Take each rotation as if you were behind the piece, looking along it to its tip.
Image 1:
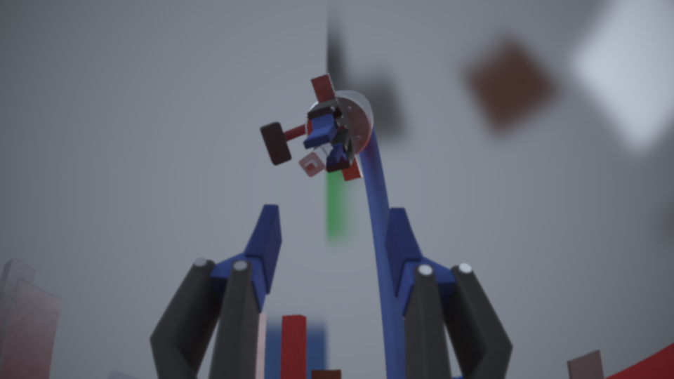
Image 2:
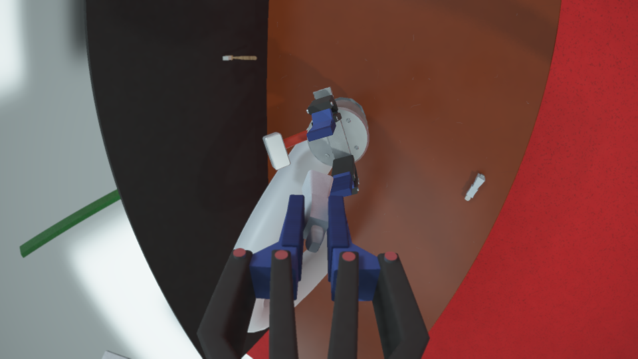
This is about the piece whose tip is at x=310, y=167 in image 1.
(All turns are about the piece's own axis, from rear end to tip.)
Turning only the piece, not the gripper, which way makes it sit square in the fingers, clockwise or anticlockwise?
anticlockwise
